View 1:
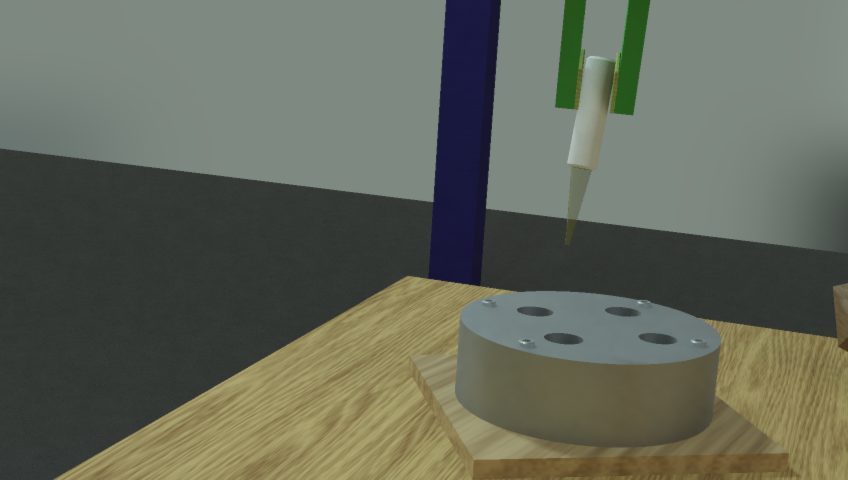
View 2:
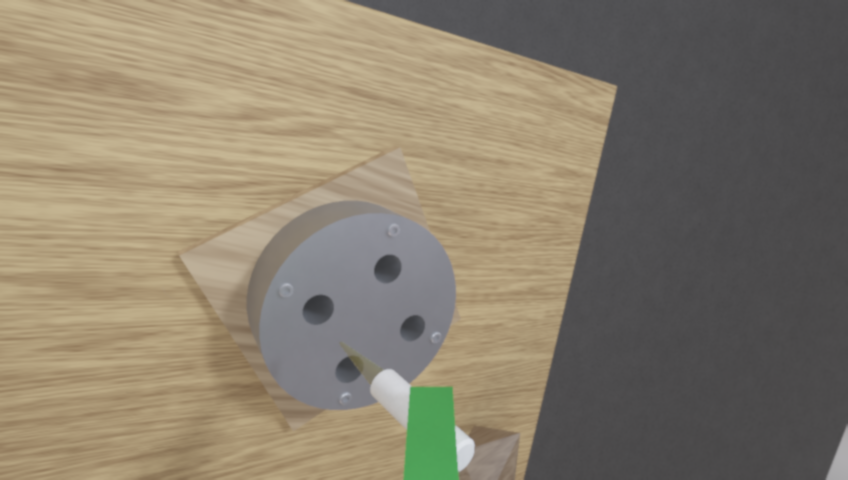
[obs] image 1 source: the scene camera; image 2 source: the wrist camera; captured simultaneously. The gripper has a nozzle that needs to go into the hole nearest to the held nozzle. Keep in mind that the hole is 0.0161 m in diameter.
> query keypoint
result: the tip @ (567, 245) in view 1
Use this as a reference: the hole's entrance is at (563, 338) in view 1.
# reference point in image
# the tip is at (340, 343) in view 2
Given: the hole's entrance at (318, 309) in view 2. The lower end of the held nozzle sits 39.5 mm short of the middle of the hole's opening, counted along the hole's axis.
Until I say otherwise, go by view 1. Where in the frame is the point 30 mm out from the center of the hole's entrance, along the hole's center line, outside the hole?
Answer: (570, 267)
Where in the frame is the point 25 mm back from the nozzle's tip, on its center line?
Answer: (578, 183)
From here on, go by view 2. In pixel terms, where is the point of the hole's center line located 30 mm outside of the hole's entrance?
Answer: (339, 335)
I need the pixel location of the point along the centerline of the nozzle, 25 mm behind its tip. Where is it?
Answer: (373, 373)
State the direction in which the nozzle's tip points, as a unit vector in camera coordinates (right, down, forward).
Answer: [-0.63, -0.32, 0.71]
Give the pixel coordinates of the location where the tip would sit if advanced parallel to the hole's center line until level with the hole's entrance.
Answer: (313, 307)
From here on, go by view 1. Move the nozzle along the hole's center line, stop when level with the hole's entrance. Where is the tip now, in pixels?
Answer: (558, 339)
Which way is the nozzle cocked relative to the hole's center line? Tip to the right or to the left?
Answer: Left
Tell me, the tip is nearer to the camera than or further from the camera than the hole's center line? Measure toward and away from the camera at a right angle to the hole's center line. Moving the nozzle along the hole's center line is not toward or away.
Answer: Nearer
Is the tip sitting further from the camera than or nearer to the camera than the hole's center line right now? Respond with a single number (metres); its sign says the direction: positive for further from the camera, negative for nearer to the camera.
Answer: -0.003
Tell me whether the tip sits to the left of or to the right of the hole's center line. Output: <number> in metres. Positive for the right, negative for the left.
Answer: -0.002
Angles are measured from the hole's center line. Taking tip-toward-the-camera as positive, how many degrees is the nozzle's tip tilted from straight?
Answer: 9 degrees
